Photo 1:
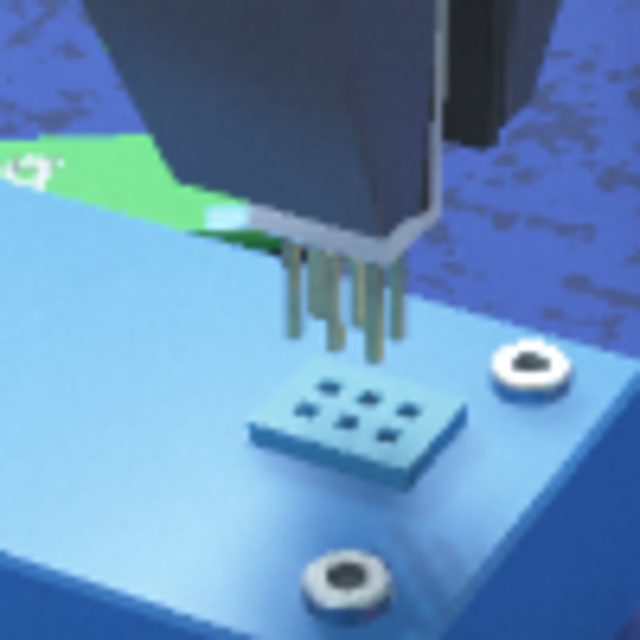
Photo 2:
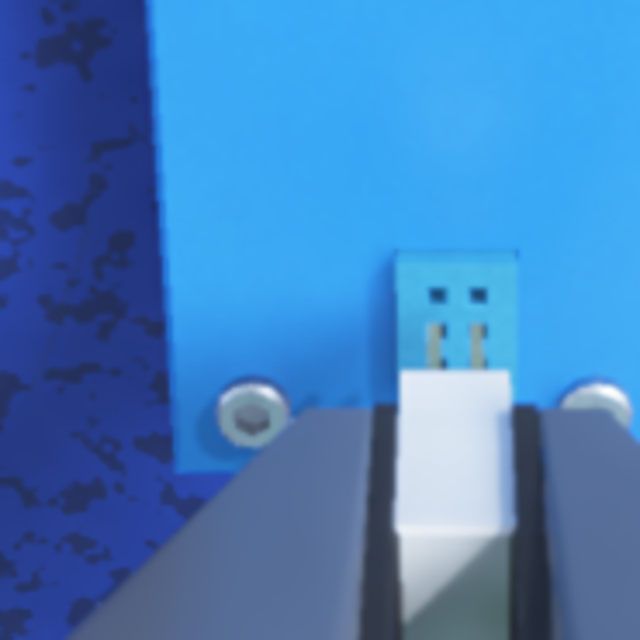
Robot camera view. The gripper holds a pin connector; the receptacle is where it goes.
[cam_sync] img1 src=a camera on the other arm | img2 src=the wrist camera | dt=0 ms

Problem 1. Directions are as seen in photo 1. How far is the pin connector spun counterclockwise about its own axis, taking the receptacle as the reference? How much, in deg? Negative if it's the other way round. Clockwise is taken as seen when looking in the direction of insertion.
-1
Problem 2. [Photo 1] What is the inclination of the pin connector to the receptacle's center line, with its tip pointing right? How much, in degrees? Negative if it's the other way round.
0
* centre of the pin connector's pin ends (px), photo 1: [346, 338]
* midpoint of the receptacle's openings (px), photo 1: [358, 410]
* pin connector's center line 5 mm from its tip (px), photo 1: [345, 260]
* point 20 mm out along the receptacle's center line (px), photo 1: [352, 95]
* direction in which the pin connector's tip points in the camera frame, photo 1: [-0.01, 0.81, 0.59]
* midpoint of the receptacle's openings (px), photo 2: [457, 332]
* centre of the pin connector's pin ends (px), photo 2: [455, 364]
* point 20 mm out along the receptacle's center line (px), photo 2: [450, 531]
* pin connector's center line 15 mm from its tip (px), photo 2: [455, 517]
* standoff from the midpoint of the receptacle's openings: 4.7 mm
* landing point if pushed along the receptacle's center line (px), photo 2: [456, 323]
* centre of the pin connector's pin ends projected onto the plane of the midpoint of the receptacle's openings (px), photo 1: [347, 407]
